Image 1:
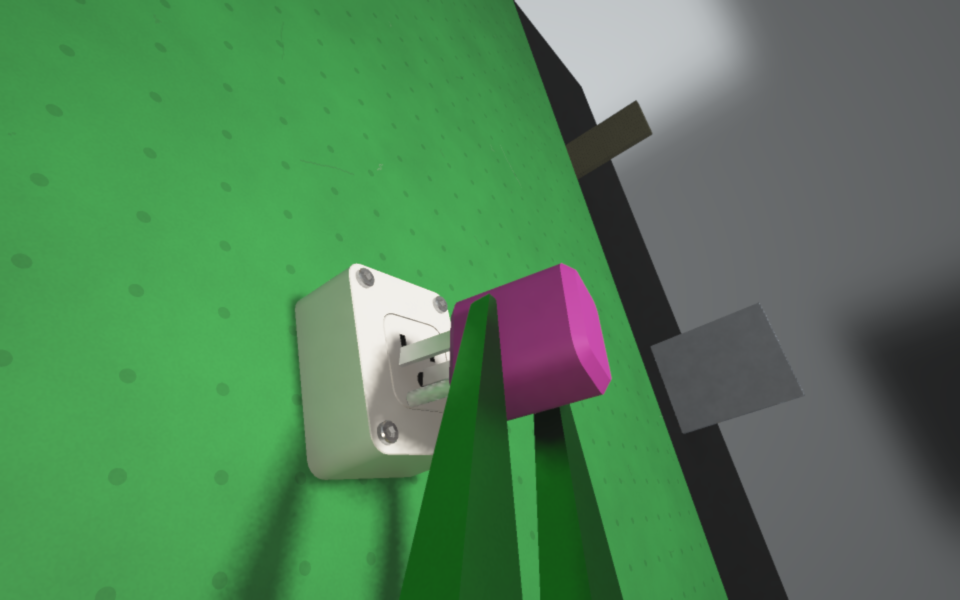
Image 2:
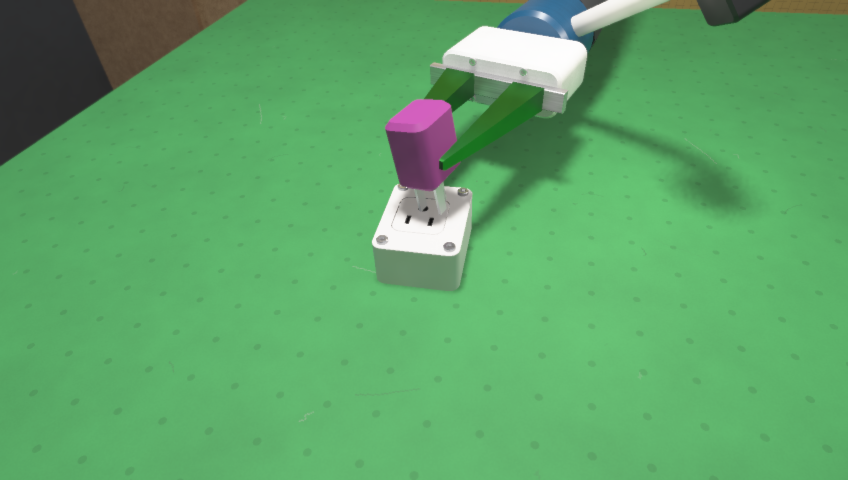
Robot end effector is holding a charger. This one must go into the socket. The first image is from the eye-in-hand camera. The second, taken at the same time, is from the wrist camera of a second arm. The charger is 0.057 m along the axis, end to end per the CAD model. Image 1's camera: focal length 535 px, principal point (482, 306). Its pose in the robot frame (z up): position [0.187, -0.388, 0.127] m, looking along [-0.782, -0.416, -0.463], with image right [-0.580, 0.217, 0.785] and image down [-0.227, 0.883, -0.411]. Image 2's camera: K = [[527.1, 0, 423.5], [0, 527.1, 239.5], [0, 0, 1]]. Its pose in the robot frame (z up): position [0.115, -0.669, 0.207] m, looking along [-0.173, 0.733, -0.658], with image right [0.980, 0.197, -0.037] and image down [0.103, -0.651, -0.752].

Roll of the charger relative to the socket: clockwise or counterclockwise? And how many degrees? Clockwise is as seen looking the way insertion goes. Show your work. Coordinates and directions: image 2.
Across its tip, its midline runs from (427, 203) to (448, 207)
Matched to the socket, that would run from (425, 205) to (450, 204)
So it's rolled about 20° clockwise
So: Clockwise, 20°
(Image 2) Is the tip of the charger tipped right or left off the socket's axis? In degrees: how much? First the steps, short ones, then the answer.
Tip at (437, 205)
50 mm back along its center line: (419, 123)
If it were straight, that would be at (435, 125)
The difference has a component of 16.0 px left
At about 2.0 px/mm, that's 16.0 / 2.0 = 8.0 mm
Its rear end leans asin(8.0 / 50) = 9° that way, so its tip points right
So: Right, 9°
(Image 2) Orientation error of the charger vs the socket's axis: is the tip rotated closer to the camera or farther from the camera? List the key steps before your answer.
Tip at (437, 205)
50 mm back along its center line: (419, 123)
If it were straight, that would be at (435, 125)
The difference has a component of 4.2 px farther from the camera
At about 0.98 px/mm, that's 4.2 / 0.98 = 4.3 mm
Its rear end leans asin(4.3 / 50) = 5° that way, so its tip points closer to the camera
So: Closer
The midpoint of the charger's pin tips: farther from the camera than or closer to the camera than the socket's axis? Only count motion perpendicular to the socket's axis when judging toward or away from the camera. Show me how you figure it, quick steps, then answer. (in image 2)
Image 2: tip at (437, 205), socket at (421, 214)
Image 1: tip at (411, 382), socket at (420, 363)
Let g be the gap along the axis, d the offset away from image 2's camera, and s the offset to the right in image 2
s ≈ 9.4 mm
In image 2 it looks 4.9 mm out along the axis: 0.78 g + 0.62 d - 0.01 s = 4.9
In image 1 it looks 3.9 mm across the axis (down is positive): 0.97 d - 0.22 s = 3.9
Solving: g = 1.5 mm, d = 6.2 mm
So: Farther
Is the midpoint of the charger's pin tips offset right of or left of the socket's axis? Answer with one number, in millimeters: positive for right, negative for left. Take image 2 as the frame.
9.4
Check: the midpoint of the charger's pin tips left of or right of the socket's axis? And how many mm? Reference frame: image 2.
Right, 9.4 mm
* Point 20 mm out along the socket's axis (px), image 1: (469, 339)
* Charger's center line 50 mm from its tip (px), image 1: (569, 331)
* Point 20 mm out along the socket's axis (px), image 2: (419, 185)
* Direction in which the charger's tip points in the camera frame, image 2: [0.20, 0.79, 0.58]
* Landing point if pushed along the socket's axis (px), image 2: (437, 207)
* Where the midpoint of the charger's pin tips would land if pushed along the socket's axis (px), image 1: (407, 384)
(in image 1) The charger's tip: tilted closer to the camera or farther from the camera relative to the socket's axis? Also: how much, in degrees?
Closer, 8°
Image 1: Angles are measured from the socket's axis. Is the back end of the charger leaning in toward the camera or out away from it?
away
